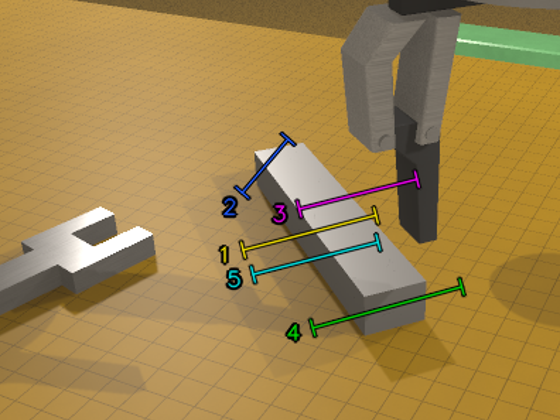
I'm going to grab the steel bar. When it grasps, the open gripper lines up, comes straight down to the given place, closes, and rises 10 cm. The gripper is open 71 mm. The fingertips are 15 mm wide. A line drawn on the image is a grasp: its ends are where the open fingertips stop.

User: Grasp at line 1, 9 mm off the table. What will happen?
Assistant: It's held firmly, and lifts cleanly.
